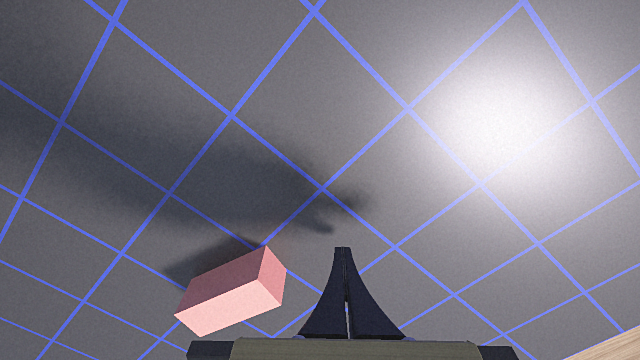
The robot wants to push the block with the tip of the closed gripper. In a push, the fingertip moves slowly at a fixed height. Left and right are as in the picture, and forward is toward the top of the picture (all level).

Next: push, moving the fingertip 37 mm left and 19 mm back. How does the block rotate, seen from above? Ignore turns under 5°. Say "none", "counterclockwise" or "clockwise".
none
